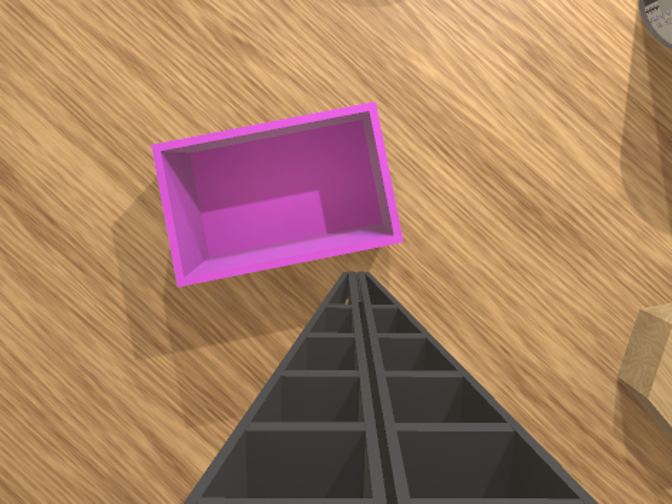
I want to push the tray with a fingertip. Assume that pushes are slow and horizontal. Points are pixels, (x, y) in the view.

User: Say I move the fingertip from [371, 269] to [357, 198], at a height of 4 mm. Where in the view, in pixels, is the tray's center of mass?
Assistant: [283, 189]

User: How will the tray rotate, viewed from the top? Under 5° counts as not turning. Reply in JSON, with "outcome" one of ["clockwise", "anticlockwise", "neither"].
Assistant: {"outcome": "anticlockwise"}
